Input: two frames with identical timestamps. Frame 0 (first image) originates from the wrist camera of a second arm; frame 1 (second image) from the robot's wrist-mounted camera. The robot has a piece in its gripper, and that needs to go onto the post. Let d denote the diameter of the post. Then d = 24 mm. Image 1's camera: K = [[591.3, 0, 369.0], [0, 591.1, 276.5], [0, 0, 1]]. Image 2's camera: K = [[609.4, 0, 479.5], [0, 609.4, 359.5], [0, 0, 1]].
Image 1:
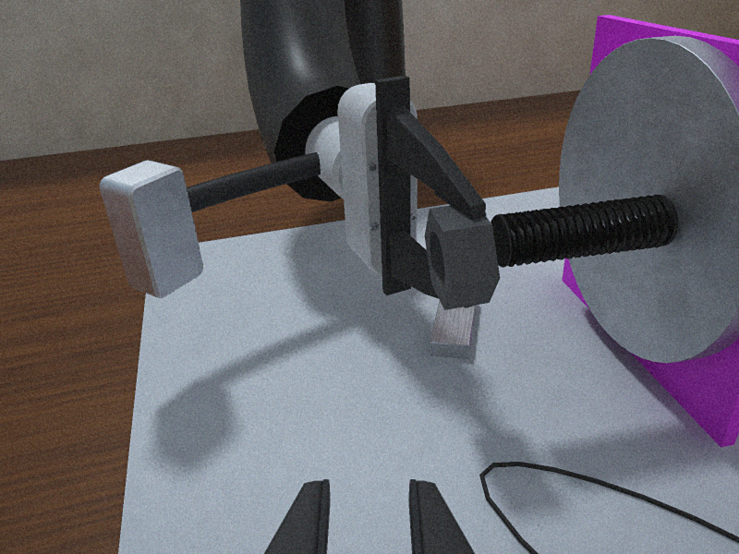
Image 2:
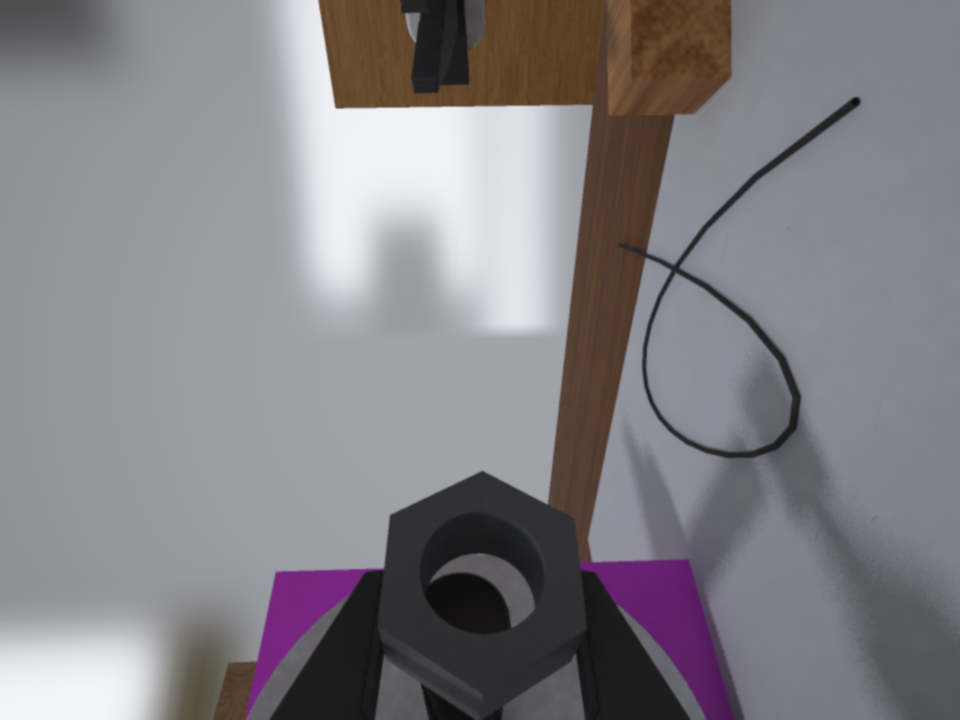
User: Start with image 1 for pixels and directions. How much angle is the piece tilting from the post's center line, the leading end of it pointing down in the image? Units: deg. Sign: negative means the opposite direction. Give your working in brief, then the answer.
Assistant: Leading end at (482, 252)
20 mm back along its center line: (437, 259)
If it were straight, that would be at (438, 258)
The difference has a component of 1.1 px down in the image
At about 2.32 px/mm, that's 1.1 / 2.32 = 0.5 mm
Its back end leans asin(0.5 / 20) = 1° that way, so its leading end points up in the image
Final answer: -1
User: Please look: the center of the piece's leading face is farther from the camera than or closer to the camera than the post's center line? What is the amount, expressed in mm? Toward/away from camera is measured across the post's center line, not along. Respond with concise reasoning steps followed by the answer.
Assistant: Image 1: leading end at (482, 252), post at (498, 241)
Image 2: leading end at (478, 607), post at (459, 619)
Let g be the gap along the axis, d the offset away from image 1's camera, and s the offset downward in image 1
s ≈ 3.8 mm
In image 1 it looks 7.1 mm out along the axis: 0.94 g + 0.35 d = 7.1
In image 2 it looks 2.1 mm out along the axis: 0.35 g - 0.85 d + 0.4 s = 2.1
Solving: g = 6.8 mm, d = 2.1 mm
Final answer: Farther, 2.1 mm
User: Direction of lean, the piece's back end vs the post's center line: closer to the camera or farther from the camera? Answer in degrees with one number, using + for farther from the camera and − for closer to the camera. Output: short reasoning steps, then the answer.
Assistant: If it were straight, the piece would be seen about 71° from end-on
It's seen about 73° from end-on
Its back end leans 73 - 71 = 2° farther from the camera, so its leading end points closer to the camera
Final answer: 2
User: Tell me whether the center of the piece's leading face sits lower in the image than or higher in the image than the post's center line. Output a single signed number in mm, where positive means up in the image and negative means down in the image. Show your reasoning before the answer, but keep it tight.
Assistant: Leading end at (482, 252), post at (498, 241)
Gap along the axis ≈ 6.8 mm
Pushed straight on, it lands at (497, 250)
Its miss has a component of 8.8 px down in the image
Scale that way ≈ 2.3 px/mm
Offset = 8.8 / 2.3 = 3.8 mm
Final answer: -3.8
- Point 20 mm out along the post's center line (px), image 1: (453, 247)
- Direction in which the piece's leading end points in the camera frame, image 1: [0.98, -0.15, 0.10]
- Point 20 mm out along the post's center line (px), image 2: (457, 582)
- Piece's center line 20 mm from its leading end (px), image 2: (482, 569)
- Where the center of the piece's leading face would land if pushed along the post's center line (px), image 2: (479, 618)
